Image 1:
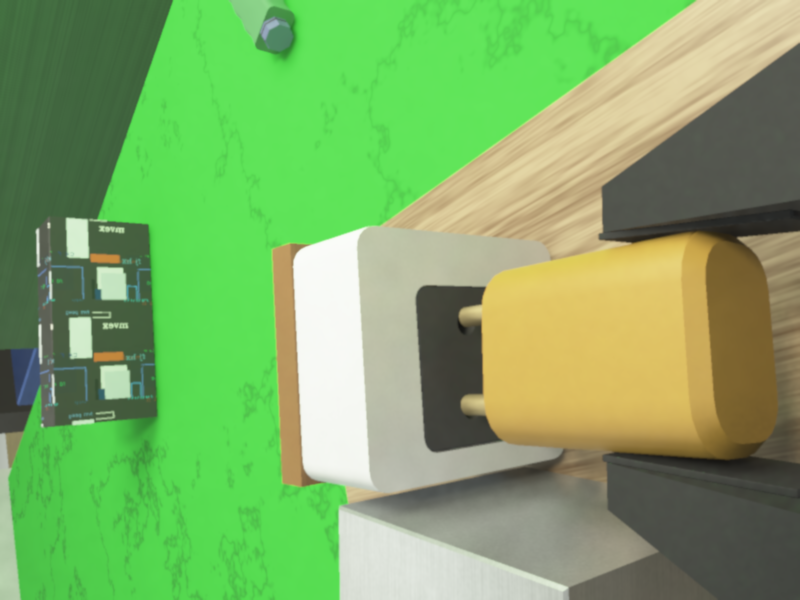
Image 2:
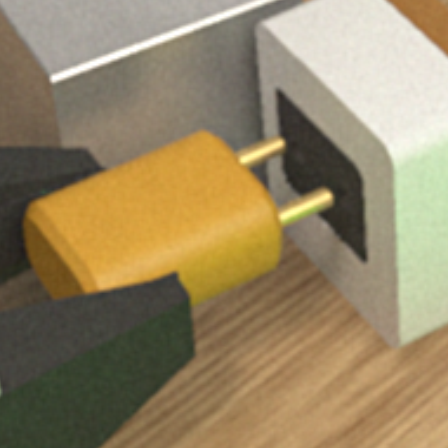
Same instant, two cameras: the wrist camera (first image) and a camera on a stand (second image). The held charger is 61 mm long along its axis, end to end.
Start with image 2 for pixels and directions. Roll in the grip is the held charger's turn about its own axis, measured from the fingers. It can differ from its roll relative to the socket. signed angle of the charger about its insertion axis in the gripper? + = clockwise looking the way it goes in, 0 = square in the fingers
+4°

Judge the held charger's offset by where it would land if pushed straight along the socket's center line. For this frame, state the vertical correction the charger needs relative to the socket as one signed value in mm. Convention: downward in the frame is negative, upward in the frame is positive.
-3 mm

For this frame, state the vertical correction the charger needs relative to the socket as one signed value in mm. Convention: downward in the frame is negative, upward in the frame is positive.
-3 mm

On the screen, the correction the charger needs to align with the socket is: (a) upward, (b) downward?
(b) downward

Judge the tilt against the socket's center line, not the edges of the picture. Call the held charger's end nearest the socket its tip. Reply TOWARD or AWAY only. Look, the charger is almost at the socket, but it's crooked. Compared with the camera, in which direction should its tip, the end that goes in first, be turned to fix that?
TOWARD

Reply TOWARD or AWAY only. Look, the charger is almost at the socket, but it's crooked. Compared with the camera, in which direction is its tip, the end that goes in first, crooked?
AWAY

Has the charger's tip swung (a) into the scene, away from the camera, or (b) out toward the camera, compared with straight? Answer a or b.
a

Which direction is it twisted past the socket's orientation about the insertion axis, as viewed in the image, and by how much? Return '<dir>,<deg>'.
clockwise,4

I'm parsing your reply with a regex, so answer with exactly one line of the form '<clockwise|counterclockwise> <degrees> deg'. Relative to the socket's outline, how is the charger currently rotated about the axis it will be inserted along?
clockwise 4 deg

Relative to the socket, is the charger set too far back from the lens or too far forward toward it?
Too far forward toward the lens, 5 mm.

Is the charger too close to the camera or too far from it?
Too close
